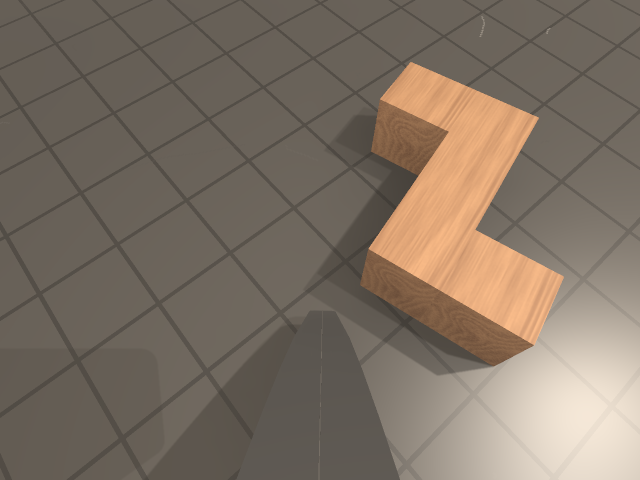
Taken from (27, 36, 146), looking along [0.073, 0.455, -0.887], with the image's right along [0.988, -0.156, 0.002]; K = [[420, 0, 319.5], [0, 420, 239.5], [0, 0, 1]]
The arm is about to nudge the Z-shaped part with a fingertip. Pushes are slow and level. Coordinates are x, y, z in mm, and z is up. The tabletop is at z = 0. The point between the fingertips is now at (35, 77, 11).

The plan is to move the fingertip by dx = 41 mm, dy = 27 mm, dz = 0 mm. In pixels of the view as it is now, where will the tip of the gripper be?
(421, 230)

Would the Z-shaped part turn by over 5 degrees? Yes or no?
No

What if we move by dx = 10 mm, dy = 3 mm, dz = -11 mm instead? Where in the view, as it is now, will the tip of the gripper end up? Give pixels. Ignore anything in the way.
(347, 312)

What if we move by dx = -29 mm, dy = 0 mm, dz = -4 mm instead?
(238, 333)
